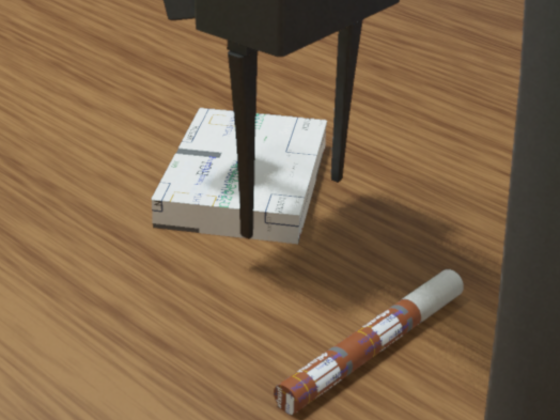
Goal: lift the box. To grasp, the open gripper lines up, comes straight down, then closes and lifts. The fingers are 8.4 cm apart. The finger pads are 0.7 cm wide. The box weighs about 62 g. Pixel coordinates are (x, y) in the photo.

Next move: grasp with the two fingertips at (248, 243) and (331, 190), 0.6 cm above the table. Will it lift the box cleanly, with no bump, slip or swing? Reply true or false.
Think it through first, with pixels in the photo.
Way in: clear.
The fingers overlap it by 1.5 cm from their tips.
They meet a corner or a slope.
That's too steep for friction to hold.
Answer: false
